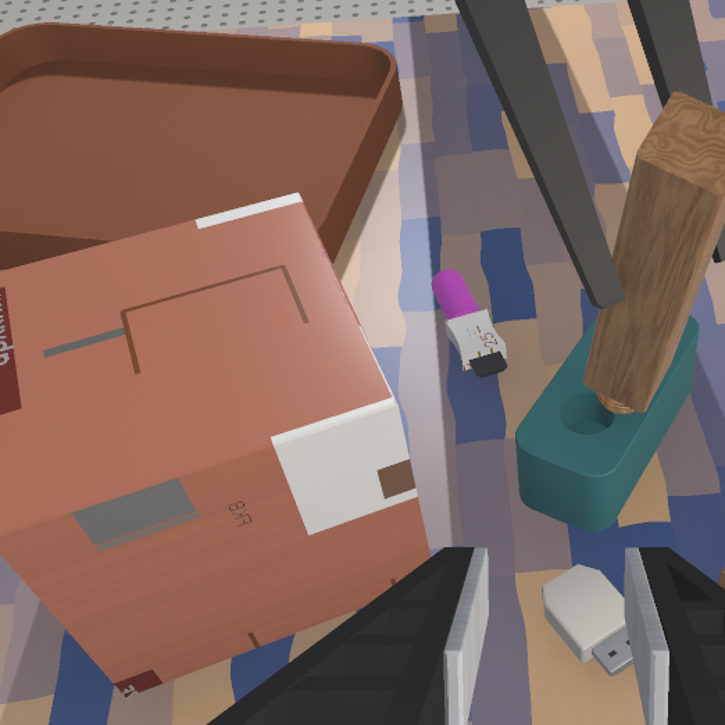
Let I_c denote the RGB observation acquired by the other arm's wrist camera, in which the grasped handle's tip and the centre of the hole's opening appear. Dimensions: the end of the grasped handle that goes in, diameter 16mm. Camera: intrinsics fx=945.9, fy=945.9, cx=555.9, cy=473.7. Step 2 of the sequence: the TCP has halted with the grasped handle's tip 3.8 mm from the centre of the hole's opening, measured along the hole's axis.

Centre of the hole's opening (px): (587, 413)
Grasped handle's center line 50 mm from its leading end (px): (647, 306)
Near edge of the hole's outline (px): (586, 434)
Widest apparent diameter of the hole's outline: 56 px
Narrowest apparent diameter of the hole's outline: 42 px
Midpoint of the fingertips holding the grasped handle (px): (671, 281)
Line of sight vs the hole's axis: 41.4°
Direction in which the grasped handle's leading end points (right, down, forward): [-0.07, 0.35, 0.93]
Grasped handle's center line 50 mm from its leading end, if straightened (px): (629, 261)
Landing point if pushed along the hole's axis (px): (620, 399)
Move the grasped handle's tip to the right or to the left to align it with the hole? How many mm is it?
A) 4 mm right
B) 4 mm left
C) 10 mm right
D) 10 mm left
D
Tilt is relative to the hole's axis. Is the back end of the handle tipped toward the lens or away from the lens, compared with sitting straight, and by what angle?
Toward the lens, 16.7°
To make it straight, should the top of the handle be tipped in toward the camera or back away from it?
It should be tipped 16.7 degrees back away from the camera.
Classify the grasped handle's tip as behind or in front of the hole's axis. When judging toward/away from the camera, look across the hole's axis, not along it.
Behind
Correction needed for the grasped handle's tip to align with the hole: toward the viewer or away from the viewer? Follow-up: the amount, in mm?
Toward, 6 mm
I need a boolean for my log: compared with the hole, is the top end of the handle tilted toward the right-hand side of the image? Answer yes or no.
yes
